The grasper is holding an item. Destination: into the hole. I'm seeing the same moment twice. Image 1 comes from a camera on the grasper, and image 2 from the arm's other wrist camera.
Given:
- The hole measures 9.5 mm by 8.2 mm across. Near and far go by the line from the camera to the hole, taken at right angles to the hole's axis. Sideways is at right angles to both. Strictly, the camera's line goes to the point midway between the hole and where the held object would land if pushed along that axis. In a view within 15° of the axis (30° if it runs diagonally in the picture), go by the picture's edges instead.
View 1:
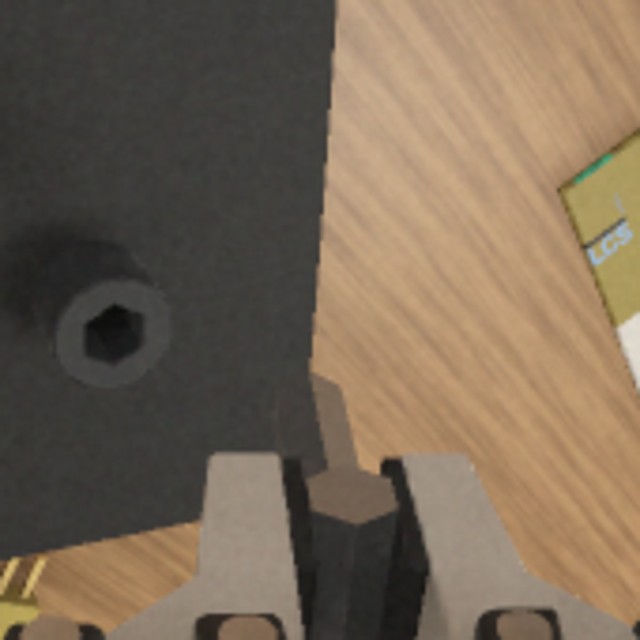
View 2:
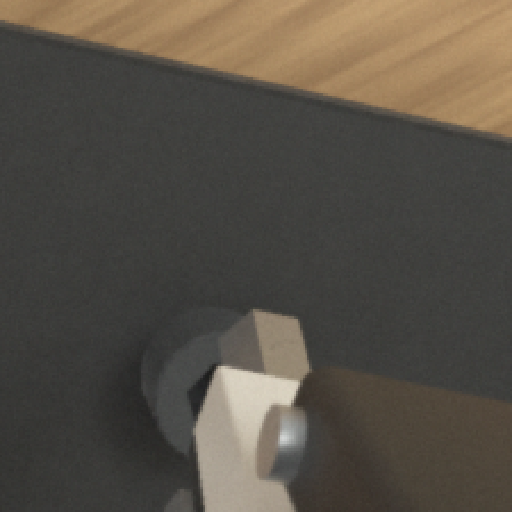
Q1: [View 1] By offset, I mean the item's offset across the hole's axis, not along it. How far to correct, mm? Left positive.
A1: 15.5 mm
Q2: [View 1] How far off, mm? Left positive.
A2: -15.5 mm
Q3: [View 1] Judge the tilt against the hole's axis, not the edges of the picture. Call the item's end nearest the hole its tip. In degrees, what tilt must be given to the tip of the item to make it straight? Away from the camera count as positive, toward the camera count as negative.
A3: -10°
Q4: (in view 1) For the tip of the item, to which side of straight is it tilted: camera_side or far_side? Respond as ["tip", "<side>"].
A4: ["tip", "far_side"]
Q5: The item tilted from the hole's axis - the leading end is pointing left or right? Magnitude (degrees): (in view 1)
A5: right, 15°
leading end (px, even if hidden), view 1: (305, 399)
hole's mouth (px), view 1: (114, 335)
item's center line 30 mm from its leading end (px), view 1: (336, 566)
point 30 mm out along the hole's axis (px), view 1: (187, 460)
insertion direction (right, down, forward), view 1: [-0.31, -0.54, 0.78]
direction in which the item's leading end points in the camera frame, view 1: [0.00, -0.56, 0.83]
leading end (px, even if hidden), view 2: (262, 344)
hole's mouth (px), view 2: (224, 400)
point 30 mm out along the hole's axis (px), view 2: (279, 489)
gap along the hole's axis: 30.4 mm
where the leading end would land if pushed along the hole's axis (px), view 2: (208, 276)
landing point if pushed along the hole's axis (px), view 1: (215, 282)
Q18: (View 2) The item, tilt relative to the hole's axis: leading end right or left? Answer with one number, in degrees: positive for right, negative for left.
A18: 5
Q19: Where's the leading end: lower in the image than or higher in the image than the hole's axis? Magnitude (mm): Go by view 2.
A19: higher, 15.4 mm
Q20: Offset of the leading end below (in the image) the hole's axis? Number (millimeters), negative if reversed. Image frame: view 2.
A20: -15.4
